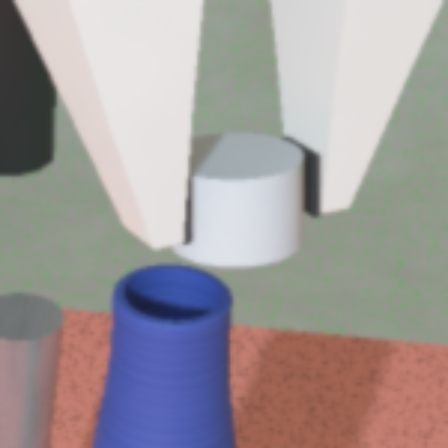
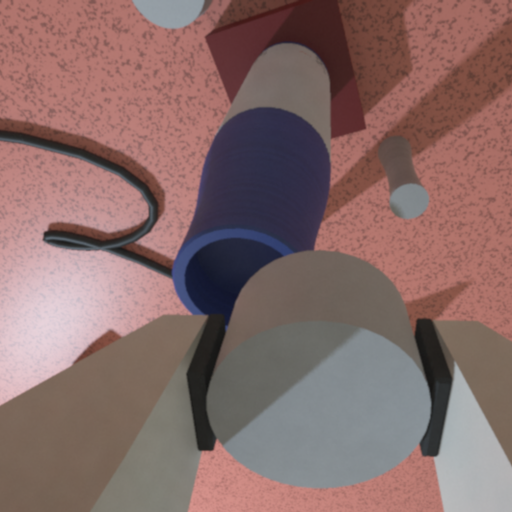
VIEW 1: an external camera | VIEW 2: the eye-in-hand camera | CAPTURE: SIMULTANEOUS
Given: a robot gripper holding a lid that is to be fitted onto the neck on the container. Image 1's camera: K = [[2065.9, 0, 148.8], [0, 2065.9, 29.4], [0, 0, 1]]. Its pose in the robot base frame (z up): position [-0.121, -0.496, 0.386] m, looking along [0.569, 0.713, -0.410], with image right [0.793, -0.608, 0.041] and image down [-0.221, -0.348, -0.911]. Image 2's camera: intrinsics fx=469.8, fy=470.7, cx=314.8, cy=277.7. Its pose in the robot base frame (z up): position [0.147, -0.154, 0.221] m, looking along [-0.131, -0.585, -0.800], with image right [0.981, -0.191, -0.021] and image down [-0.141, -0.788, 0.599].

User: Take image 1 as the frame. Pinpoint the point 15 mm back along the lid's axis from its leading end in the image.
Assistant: (235, 175)

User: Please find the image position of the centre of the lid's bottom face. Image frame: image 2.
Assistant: (320, 328)

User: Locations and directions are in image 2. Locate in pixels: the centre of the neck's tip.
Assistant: (242, 286)

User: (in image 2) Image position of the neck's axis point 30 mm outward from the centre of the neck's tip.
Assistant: (209, 425)

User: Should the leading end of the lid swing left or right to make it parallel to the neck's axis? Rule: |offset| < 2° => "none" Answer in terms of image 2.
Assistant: none

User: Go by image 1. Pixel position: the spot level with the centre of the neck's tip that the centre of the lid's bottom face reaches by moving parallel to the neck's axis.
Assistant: (233, 281)

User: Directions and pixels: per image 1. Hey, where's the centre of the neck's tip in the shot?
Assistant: (172, 293)

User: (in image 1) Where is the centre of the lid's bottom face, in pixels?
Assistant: (235, 240)

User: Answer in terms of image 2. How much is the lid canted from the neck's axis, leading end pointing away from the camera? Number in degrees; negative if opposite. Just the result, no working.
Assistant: +8

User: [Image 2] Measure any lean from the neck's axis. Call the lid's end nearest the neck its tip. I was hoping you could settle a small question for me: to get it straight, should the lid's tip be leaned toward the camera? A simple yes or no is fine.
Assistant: Yes

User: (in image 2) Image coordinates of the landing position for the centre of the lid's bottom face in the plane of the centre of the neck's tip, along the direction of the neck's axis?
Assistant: (320, 290)

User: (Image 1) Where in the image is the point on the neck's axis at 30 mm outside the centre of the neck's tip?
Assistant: (179, 170)

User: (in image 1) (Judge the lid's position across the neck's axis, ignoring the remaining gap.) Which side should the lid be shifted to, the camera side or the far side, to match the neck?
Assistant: The camera side, 7 mm.

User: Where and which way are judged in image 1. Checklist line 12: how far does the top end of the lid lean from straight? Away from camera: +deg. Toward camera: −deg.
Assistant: 7°

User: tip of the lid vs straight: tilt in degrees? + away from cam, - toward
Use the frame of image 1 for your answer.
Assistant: -7°
